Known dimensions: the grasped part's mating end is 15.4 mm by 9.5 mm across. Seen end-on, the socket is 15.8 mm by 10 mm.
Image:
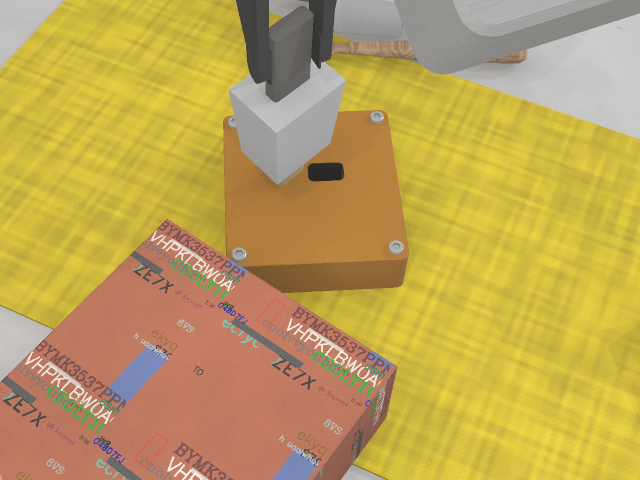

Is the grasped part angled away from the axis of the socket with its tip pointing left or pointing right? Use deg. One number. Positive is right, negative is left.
-1.1

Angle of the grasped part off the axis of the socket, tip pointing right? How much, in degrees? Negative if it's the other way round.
-1.1
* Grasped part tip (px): (285, 172)

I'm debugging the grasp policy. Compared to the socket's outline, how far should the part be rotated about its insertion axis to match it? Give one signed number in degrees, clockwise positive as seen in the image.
39.8°

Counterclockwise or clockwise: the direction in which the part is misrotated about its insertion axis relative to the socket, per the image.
counterclockwise
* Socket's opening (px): (325, 171)
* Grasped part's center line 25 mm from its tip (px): (286, 140)
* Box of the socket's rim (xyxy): [307, 162, 343, 180]

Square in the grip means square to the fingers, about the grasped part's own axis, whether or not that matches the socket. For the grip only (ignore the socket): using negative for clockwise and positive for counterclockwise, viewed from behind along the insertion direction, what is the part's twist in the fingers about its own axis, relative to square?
17.4°

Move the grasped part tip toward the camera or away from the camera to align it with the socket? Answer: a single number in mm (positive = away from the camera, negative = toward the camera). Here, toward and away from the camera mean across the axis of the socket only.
2

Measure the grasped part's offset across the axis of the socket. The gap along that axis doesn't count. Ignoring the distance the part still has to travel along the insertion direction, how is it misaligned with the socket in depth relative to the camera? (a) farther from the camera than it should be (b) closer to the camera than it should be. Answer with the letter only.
b
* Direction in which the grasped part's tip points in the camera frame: [-0.05, 0.46, 0.88]
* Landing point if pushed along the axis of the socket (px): (285, 173)

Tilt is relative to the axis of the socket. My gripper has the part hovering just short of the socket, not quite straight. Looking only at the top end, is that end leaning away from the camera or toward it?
Toward the camera.
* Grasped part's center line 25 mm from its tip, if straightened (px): (285, 135)
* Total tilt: 6.9 deg
